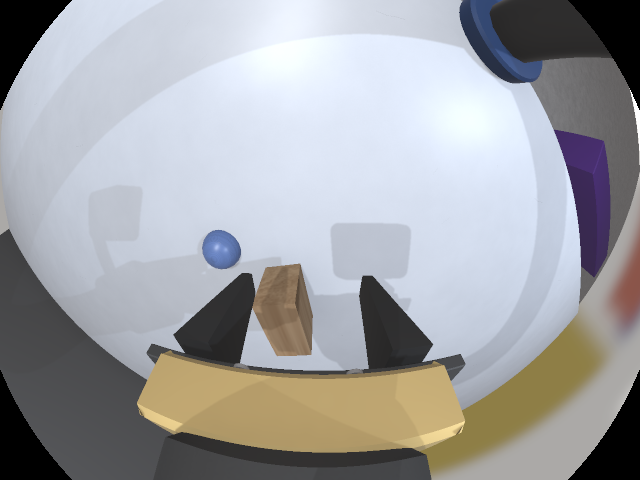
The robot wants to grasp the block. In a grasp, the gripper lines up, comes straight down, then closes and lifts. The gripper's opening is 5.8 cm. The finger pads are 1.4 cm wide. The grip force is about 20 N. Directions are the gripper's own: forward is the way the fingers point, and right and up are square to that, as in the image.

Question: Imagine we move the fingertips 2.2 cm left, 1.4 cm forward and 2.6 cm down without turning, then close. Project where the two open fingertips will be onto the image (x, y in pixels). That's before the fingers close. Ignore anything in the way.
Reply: (235, 298) and (319, 302)

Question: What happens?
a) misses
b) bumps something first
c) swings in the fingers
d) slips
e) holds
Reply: e
